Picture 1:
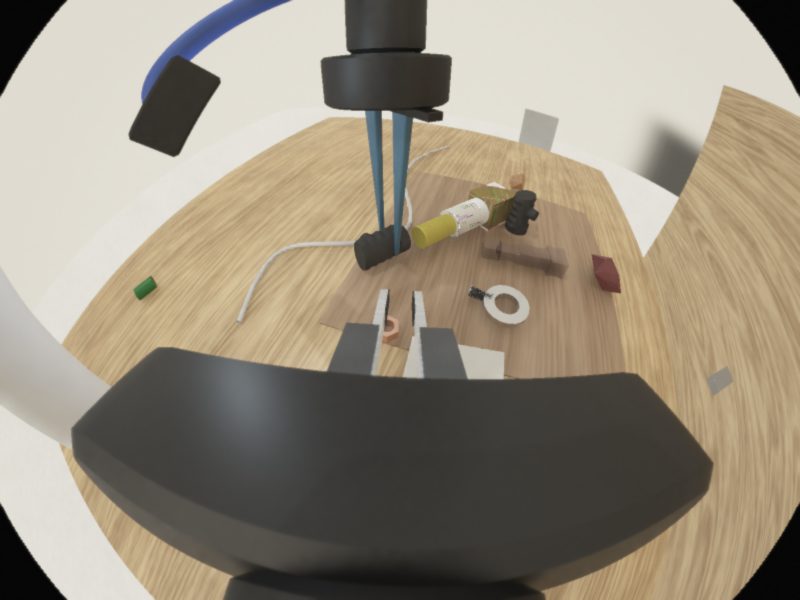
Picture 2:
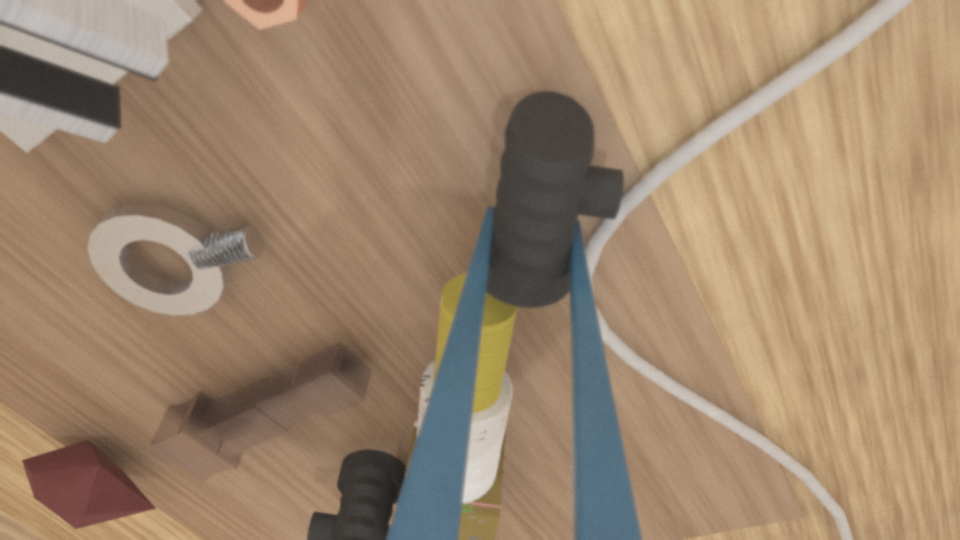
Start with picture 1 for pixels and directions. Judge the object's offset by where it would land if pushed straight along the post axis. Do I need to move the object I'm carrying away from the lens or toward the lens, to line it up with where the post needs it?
I need to move it toward the lens.
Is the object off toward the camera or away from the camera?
away from the camera
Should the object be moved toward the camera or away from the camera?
toward the camera
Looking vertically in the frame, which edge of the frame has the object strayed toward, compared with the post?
The top edge
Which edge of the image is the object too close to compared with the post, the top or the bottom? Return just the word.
top
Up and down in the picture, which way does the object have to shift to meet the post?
Down
